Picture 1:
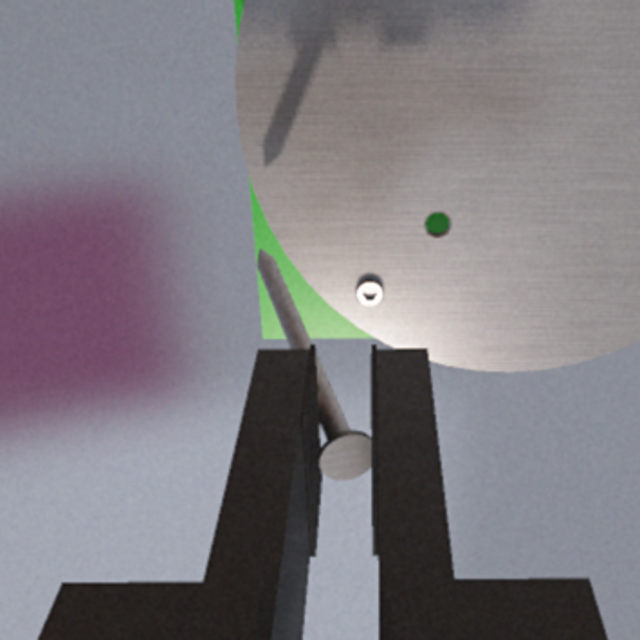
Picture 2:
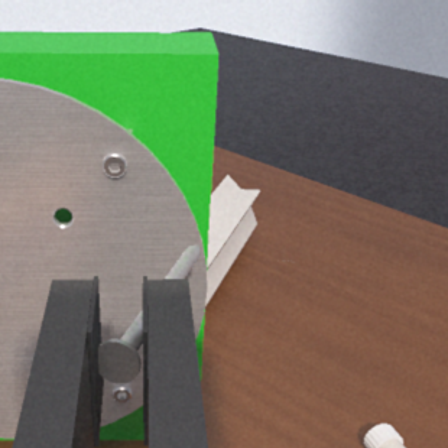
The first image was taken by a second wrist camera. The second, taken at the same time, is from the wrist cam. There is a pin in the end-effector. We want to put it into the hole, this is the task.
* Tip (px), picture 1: (260,249)
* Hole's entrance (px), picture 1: (438,224)
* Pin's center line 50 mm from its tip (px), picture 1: (332,420)
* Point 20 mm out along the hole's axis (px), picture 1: (447,262)
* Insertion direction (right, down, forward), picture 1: [-0.04, -0.54, 0.84]
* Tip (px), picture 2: (197,245)
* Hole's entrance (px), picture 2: (63,217)
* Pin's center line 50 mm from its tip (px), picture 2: (132,340)
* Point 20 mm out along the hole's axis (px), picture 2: (52,254)
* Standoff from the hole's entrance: 0.0142 m
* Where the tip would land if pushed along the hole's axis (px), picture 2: (194,220)
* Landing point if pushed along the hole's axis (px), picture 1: (267,223)
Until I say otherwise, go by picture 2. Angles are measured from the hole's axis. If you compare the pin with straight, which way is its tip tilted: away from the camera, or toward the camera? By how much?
Away from the camera, 6 degrees
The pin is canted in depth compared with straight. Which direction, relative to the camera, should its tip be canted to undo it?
Toward the camera
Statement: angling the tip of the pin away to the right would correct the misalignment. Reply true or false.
false
